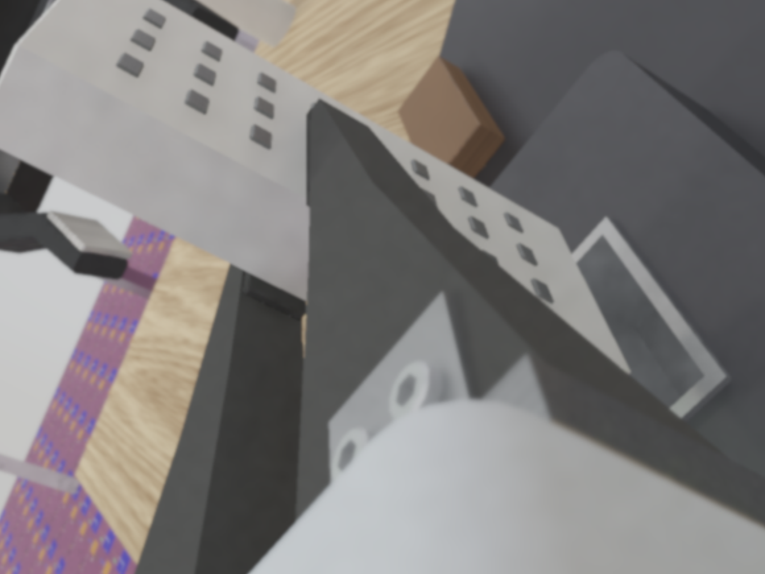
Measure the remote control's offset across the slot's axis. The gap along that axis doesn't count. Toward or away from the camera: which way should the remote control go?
Away from the camera
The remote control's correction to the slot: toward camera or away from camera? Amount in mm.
Away from camera, 6.2 mm.
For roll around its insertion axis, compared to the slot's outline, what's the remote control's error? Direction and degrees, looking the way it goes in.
Clockwise 2°
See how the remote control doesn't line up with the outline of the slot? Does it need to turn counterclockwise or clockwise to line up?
counterclockwise
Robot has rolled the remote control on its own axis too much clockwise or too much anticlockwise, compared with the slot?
clockwise
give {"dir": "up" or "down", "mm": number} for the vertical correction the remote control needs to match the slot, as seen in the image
{"dir": "up", "mm": 4.2}
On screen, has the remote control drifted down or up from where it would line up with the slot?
Down
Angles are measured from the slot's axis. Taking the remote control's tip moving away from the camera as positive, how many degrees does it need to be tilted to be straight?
4°
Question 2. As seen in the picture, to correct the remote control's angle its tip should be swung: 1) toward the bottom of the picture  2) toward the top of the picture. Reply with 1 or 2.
2
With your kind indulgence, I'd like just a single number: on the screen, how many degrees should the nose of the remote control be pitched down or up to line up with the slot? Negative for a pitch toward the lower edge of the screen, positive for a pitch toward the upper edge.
+2°
